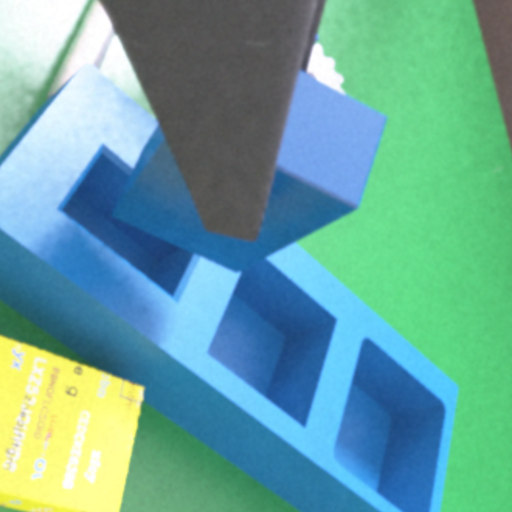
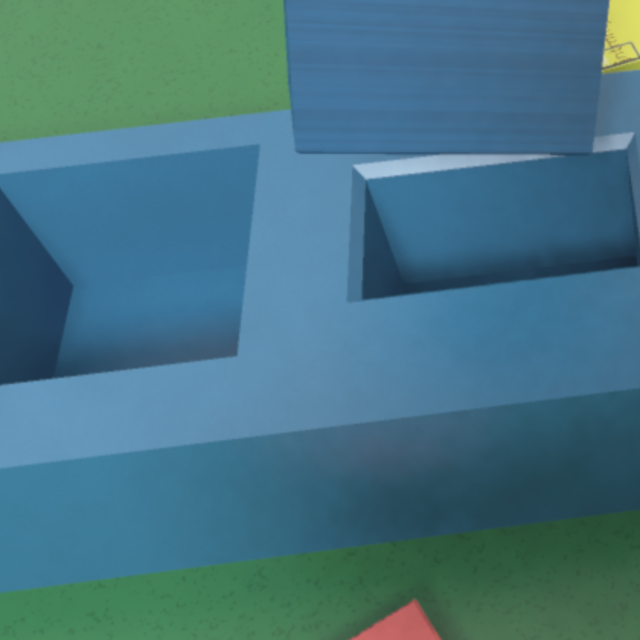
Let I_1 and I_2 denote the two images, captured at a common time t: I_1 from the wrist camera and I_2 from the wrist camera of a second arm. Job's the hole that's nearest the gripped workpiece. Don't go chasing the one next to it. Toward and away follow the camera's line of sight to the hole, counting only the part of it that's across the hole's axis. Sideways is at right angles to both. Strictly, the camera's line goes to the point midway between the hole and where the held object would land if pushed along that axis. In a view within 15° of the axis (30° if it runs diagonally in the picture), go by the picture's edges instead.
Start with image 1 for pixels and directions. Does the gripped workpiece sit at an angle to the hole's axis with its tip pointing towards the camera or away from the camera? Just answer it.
away
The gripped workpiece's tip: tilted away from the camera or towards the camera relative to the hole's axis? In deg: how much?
21.2 degrees away
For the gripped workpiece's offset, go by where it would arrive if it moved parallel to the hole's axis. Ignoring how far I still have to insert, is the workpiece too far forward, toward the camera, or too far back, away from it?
It's too far back.
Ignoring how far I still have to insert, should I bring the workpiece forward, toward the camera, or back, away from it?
I should bring it forward.
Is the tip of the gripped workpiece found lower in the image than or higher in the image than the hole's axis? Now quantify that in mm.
5.6 mm lower
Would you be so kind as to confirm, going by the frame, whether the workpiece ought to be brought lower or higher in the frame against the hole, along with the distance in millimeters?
Higher, 5.6 mm
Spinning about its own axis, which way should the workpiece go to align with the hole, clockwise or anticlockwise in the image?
It should go clockwise.
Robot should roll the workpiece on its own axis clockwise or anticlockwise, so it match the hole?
clockwise
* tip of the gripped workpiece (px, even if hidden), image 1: [189, 211]
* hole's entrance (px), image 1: [139, 222]
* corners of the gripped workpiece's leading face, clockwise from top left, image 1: [143, 151], [259, 208], [235, 271], [113, 215]
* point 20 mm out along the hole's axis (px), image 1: [171, 203]
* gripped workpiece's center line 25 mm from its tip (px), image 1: [210, 191]
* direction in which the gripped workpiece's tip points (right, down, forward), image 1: [-0.36, 0.27, 0.89]
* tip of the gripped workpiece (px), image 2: [438, 121]
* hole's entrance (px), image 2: [498, 213]
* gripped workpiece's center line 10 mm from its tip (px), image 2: [439, 62]
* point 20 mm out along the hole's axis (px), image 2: [478, 130]
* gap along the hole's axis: 22.8 mm
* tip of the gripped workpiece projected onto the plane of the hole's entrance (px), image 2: [464, 216]
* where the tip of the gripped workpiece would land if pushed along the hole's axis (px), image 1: [152, 233]
